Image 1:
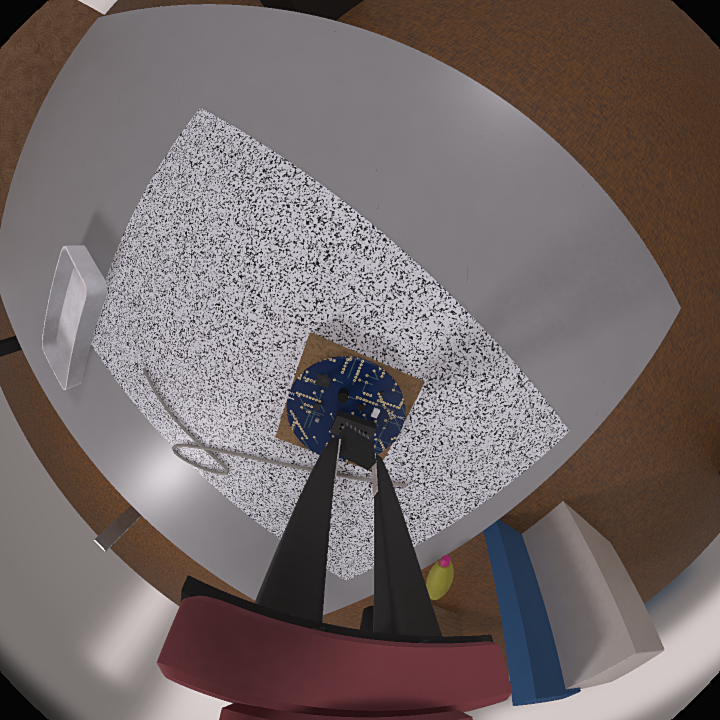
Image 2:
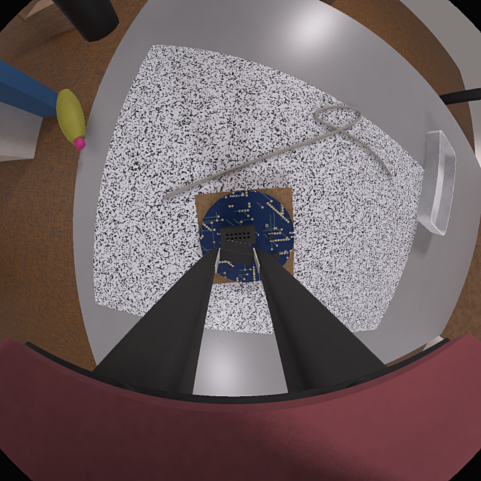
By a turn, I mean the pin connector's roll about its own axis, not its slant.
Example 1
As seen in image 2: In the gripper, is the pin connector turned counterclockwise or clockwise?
Clockwise
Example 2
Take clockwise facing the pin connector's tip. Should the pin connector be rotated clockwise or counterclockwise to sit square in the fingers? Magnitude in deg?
11° clockwise
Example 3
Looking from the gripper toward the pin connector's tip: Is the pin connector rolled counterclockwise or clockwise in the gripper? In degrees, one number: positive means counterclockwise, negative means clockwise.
-11
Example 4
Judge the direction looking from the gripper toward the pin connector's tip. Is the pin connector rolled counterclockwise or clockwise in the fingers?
Clockwise
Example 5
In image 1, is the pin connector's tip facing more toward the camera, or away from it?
Away
